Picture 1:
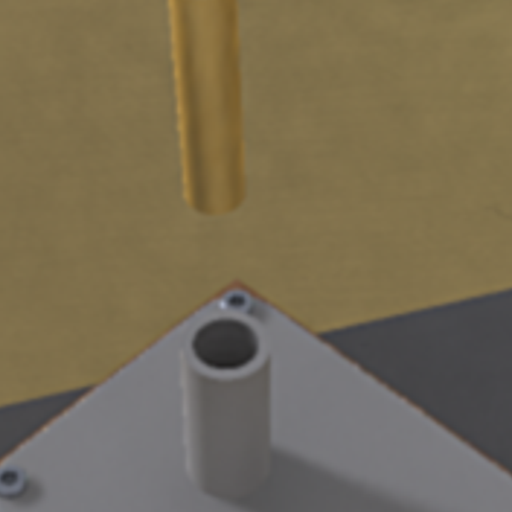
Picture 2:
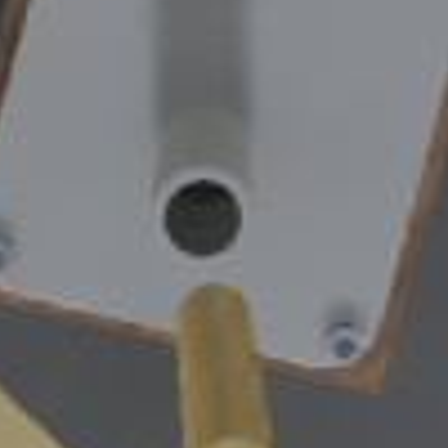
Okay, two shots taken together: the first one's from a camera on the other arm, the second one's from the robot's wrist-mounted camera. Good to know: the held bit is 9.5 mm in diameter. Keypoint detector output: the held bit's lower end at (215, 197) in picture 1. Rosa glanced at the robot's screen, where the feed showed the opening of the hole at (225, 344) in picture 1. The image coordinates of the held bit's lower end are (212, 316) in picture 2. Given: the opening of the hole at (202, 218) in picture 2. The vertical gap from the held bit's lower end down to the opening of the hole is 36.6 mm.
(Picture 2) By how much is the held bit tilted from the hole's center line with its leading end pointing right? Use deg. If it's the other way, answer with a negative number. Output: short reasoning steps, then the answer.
Leading end at (212, 316)
30 mm back along its center line: (225, 422)
If it were straight, that would be at (213, 421)
The difference has a component of 12.3 px right
At about 8.96 px/mm, that's 12.3 / 8.96 = 1.4 mm
Its tail end leans asin(1.4 / 30) = 3° that way, so its leading end points left
So: -3
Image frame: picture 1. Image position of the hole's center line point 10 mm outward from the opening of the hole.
(224, 305)
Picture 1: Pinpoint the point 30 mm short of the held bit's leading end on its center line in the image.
(206, 53)
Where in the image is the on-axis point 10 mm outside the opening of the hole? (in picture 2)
(202, 241)
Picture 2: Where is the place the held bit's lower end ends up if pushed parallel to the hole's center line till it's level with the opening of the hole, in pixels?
(212, 221)
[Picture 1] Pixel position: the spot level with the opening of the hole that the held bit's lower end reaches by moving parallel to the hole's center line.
(219, 348)
